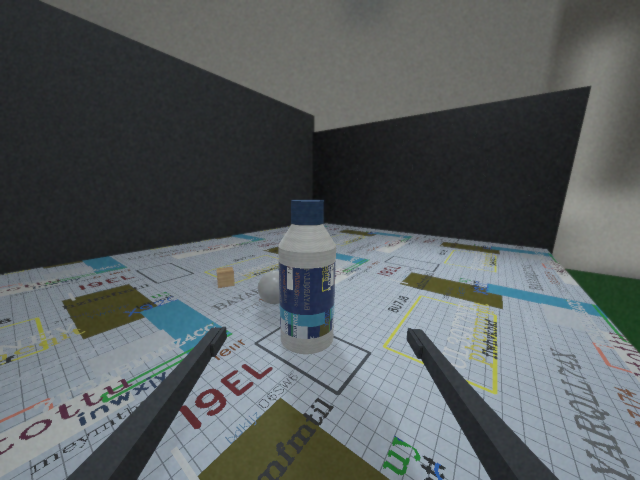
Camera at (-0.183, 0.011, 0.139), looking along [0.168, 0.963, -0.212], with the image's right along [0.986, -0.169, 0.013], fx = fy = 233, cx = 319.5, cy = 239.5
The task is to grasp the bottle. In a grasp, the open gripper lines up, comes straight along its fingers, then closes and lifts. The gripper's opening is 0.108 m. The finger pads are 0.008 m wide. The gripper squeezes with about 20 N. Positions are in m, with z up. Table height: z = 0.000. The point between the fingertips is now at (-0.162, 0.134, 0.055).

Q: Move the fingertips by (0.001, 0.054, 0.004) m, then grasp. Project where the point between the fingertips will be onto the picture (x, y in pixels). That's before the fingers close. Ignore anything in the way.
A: (307, 290)

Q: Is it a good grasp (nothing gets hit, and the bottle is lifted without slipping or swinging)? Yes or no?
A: No
